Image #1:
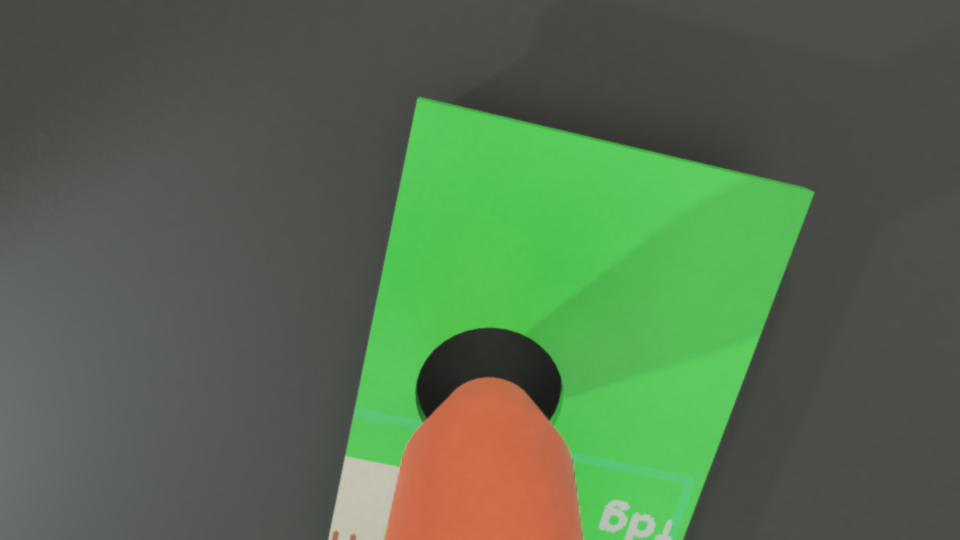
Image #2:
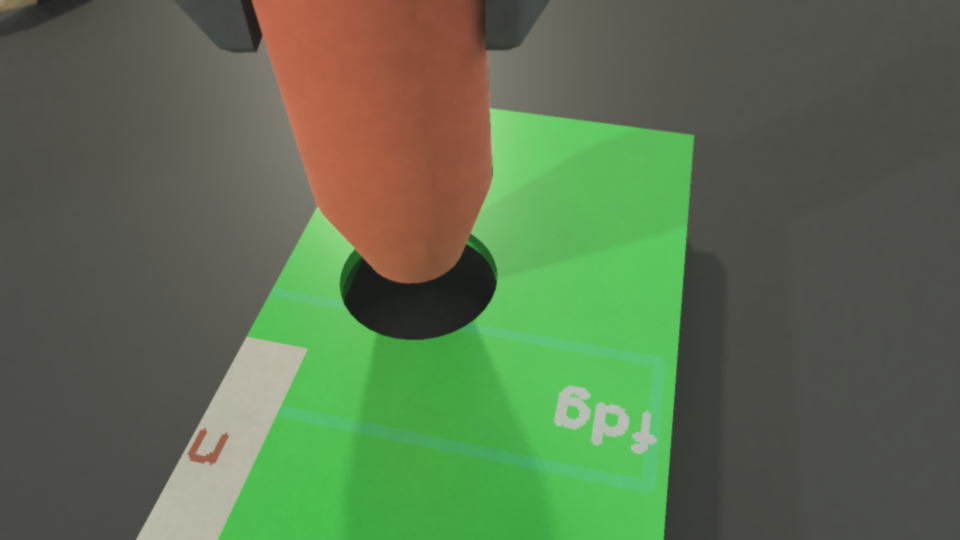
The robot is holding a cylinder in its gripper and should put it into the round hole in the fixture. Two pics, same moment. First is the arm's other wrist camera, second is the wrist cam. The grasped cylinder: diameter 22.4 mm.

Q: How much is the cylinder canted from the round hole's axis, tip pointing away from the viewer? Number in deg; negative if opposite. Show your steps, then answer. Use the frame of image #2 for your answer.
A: Tip at [415, 244]
30 mm back along its center line: [382, 61]
If it were straight, that would be at [393, 52]
The difference has a component of 8.2 px toward the viewer
At about 5.18 px/mm, that's 8.2 / 5.18 = 1.6 mm
Its rear end leans asin(1.6 / 30) = 3° that way, so its tip points away from the viewer
Answer: 3

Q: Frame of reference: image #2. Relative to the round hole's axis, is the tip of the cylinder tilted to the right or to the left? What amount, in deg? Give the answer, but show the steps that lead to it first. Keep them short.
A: Tip at [415, 244]
30 mm back along its center line: [382, 61]
If it were straight, that would be at [393, 52]
The difference has a component of 11.9 px to the left
At about 9.37 px/mm, that's 11.9 / 9.37 = 1.3 mm
Its rear end leans asin(1.3 / 30) = 2° that way, so its tip points to the right
Answer: 2 degrees right

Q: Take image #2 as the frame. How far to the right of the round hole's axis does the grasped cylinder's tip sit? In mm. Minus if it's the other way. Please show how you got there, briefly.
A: Tip at [415, 244], round hole at [418, 276]
Gap along the axis ≈ 6.8 mm
Pushed straight in, it lands at [418, 276]
Its miss has a component of 0.2 px to the left
Scale that way ≈ 6.96 px/mm
Offset = 0.2 / 6.96 = 0.0 mm
Answer: 0.0
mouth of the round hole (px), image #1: [489, 395]
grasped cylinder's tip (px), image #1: [489, 418]
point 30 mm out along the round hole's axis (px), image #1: [492, 518]
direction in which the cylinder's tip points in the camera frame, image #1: [0.04, -0.37, 0.93]
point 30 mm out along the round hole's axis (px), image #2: [399, 103]
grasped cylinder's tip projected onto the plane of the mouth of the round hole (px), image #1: [489, 396]
